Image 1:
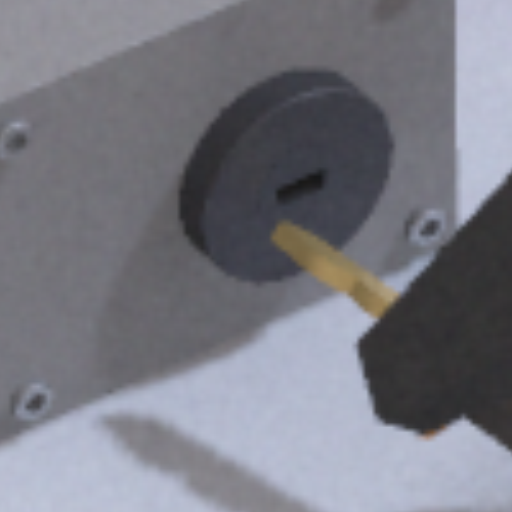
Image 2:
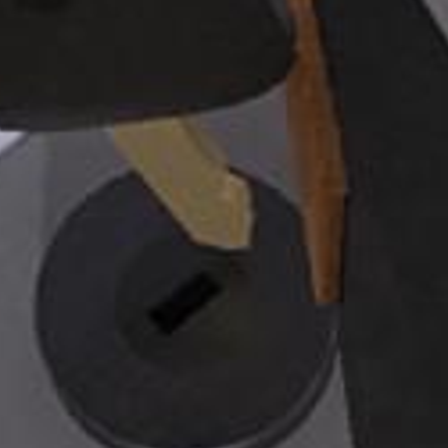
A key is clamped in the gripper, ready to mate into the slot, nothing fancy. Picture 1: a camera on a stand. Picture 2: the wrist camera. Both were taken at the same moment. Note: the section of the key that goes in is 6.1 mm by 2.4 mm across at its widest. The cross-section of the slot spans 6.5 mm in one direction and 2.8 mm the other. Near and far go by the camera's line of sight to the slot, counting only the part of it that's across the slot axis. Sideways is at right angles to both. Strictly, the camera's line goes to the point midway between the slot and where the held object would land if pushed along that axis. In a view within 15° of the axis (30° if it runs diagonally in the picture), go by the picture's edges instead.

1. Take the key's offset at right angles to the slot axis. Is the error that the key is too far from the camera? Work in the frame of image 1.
No

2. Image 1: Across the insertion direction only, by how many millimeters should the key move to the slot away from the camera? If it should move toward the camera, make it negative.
+3.8 mm

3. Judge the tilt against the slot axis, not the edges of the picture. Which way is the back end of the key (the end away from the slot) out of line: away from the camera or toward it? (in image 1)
Away from the camera

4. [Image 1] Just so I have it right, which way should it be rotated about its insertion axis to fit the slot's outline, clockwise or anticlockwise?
Anticlockwise

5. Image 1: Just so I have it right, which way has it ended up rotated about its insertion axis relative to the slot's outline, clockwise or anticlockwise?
Clockwise

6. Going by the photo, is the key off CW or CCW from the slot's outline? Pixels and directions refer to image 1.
It's off 37° CW.

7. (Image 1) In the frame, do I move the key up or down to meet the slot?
up

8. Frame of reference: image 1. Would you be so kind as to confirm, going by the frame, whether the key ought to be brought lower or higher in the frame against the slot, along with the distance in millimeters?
Higher, 5.4 mm

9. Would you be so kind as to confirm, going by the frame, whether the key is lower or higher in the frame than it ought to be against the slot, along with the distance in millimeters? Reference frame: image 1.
Lower, 5.4 mm
